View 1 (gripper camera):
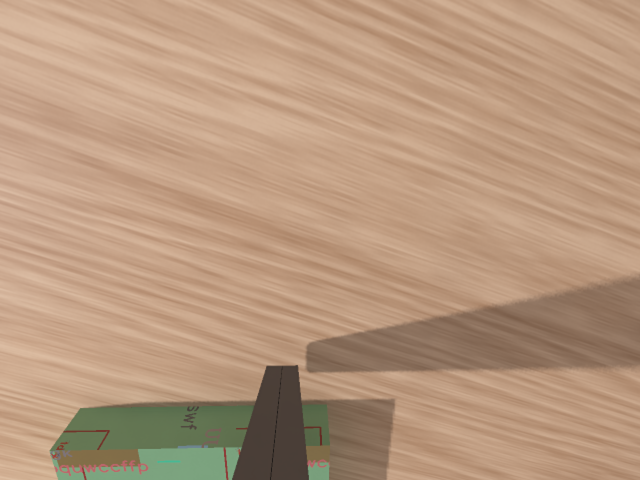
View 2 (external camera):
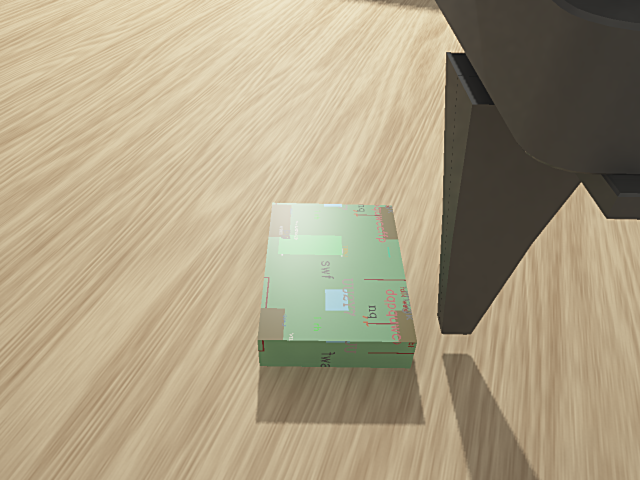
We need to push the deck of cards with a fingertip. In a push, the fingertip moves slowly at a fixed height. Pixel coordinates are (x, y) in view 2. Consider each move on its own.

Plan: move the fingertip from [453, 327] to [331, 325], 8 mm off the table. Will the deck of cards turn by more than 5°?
Yes.

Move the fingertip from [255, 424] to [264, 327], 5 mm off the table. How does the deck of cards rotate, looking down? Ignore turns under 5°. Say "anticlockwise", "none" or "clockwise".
clockwise

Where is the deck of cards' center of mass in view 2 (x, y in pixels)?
[333, 276]

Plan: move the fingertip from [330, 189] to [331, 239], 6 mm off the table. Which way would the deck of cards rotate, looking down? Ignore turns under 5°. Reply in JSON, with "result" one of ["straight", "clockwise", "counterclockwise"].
{"result": "straight"}

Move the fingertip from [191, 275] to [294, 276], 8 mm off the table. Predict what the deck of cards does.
It slides along with almost no turn.

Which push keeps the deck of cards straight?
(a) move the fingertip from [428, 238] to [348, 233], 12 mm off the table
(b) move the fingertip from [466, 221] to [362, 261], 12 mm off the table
(b)

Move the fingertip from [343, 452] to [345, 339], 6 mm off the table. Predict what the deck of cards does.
It slides along with almost no turn.

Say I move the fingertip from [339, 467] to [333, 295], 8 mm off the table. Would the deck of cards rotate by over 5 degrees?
No.

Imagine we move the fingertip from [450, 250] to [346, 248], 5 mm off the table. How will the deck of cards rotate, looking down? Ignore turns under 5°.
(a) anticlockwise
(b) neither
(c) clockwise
a

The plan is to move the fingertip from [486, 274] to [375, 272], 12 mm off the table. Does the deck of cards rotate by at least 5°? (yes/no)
no

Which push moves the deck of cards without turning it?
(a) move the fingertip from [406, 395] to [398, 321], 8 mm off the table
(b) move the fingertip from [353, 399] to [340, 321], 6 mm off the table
(b)
